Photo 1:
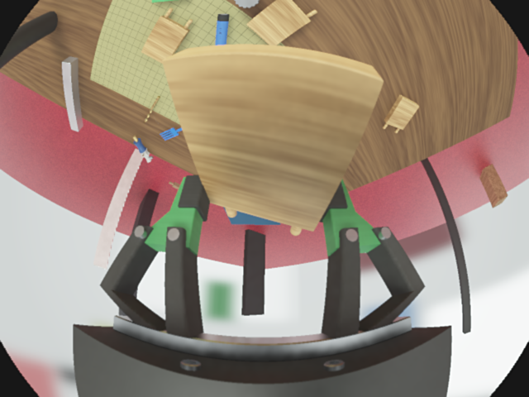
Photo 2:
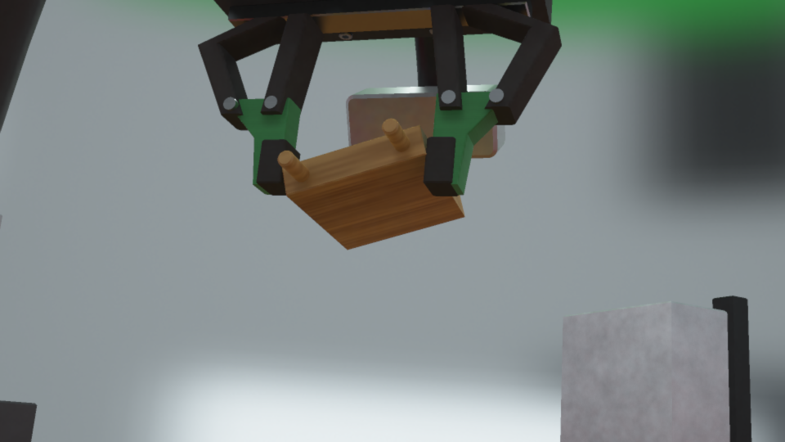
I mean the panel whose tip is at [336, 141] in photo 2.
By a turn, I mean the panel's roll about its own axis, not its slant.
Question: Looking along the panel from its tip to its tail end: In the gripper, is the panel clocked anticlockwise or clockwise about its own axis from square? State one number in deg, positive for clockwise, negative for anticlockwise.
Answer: -17

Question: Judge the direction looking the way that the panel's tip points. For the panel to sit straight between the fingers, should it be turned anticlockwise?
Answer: Yes

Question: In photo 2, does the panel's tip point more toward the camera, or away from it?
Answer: Toward

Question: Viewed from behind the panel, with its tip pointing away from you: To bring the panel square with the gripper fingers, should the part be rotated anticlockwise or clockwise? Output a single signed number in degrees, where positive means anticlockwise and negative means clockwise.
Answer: 17
